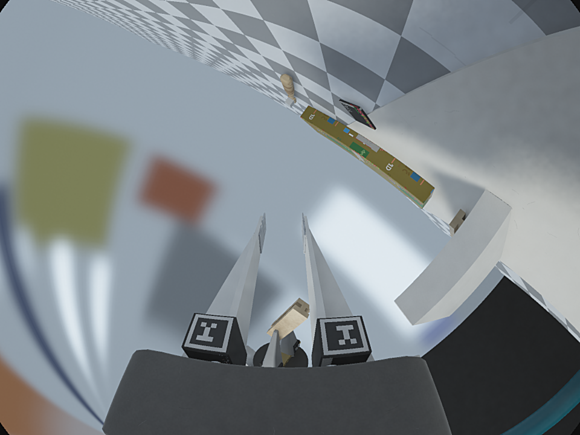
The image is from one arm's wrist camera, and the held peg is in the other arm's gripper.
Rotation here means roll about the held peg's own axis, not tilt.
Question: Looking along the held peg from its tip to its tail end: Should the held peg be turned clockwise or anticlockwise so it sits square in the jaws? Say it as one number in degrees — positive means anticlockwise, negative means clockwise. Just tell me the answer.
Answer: -8
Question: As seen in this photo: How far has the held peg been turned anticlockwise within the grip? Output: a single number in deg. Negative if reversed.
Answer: 8
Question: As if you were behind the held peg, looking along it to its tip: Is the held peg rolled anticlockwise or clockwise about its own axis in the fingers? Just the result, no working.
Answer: clockwise
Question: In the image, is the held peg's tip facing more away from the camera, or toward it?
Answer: toward
